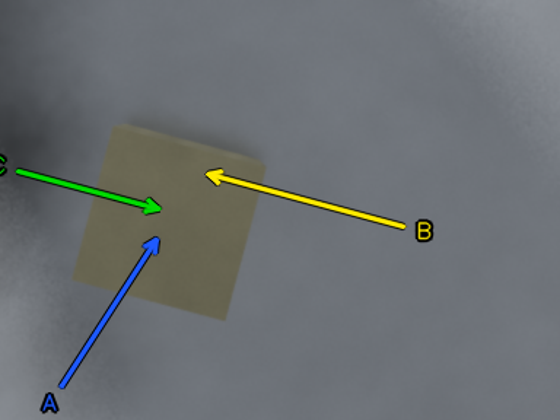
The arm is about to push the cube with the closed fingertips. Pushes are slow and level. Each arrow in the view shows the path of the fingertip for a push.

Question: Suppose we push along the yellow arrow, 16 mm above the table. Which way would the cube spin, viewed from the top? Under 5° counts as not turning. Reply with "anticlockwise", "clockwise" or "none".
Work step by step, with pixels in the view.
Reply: The push goes from (403, 226) to (208, 174).
In the view, it goes mostly left.
The center of mass is at (171, 215).
The push's line passes above the center of mass.
Pushing left, above the center of mass, turns it counterclockwise.
Answer: anticlockwise
